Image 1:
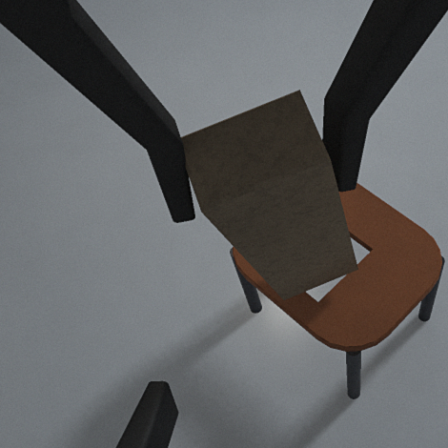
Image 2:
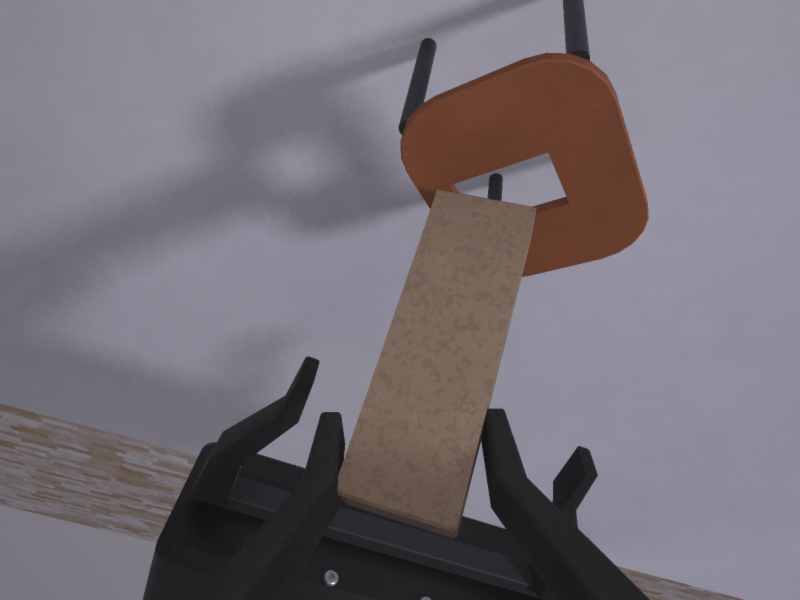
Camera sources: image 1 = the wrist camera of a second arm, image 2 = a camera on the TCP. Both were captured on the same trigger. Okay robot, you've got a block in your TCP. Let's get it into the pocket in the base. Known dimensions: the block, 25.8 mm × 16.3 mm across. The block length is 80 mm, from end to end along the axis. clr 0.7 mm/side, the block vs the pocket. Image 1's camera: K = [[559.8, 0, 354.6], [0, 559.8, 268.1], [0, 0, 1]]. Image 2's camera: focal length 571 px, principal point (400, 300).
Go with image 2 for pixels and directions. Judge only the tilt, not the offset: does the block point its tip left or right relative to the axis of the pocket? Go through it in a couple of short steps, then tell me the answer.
Tip at (485, 215)
50 mm back along its center line: (434, 387)
If it were straight, that would be at (472, 372)
The difference has a component of 38.4 px left
At about 4.51 px/mm, that's 38.4 / 4.51 = 8.5 mm
Its rear end leans asin(8.5 / 50) = 10° that way, so its tip points right
=> right
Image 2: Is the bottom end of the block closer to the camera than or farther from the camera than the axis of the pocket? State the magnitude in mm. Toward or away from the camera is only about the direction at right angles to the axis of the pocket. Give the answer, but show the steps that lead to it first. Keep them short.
Image 2: tip at (485, 215), pocket at (509, 194)
Image 1: tip at (312, 263), pocket at (327, 259)
Let g be the gap along the axis, d the offset away from image 2's camera, and s the offset to the right in image 2
s ≈ -5.9 mm
In image 2 it looks 5.6 mm out along the axis: 0.64 g + 0.77 d + 0.02 s = 5.6
In image 1 it looks -0.7 mm out along the axis: 0.52 g - 0.81 d + 0.26 s = -0.7
Solving: g = 5.7 mm, d = 2.7 mm
=> farther, 2.7 mm
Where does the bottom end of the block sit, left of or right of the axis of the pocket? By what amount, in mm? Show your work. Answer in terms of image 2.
Tip at (485, 215), pocket at (509, 194)
Gap along the axis ≈ 5.7 mm
Pushed straight in, it lands at (486, 201)
Its miss has a component of 21.9 px left
Scale that way ≈ 3.73 px/mm
Offset = 21.9 / 3.73 = 5.9 mm
=> left, 5.9 mm
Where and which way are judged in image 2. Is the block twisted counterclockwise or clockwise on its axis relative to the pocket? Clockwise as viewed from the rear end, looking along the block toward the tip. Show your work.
Across its tip, its midline runs from (441, 206) to (531, 224)
Matched to the pocket, that would run from (446, 219) to (528, 210)
So it's rolled about 27° clockwise
=> clockwise
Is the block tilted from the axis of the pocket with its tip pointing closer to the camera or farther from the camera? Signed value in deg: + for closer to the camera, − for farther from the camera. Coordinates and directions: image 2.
12
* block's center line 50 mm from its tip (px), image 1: (282, 205)
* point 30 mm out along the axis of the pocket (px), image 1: (322, 205)
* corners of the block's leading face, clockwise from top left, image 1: (269, 257), (338, 228), (355, 269), (285, 298)
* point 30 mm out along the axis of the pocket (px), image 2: (505, 277)
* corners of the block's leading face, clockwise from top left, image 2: (440, 189), (534, 207), (528, 239), (442, 222)
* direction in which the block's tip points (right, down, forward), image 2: [0.30, -0.86, 0.41]
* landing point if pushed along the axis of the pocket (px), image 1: (313, 271)
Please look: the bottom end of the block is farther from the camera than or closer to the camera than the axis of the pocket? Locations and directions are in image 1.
closer
